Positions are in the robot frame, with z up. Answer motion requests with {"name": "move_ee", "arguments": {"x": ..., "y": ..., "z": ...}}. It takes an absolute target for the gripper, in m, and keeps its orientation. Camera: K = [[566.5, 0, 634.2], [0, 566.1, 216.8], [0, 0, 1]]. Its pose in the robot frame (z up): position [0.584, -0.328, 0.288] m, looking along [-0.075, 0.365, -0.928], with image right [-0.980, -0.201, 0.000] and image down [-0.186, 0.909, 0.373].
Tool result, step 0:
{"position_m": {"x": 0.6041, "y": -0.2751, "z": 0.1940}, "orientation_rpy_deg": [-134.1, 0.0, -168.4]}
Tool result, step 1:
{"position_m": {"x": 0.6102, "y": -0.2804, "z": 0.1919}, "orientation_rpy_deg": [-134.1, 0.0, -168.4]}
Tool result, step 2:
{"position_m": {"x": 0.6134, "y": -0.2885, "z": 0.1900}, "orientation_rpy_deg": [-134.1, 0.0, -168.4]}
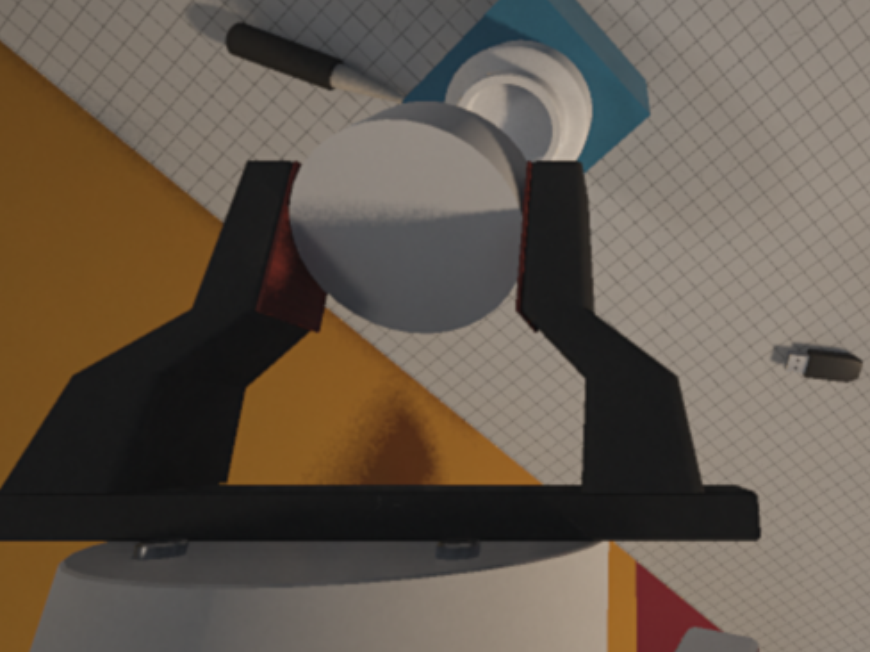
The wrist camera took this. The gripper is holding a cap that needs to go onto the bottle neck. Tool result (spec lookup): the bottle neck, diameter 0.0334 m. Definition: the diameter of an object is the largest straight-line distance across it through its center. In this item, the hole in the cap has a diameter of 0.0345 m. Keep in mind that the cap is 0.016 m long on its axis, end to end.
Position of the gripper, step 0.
{"x": 0.6041, "y": -0.2751, "z": 0.1940}
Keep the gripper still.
{"name": "move_ee", "arguments": {"x": 0.6134, "y": -0.2885, "z": 0.1900}}
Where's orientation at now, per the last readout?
[-134.1, 0.0, -168.4]
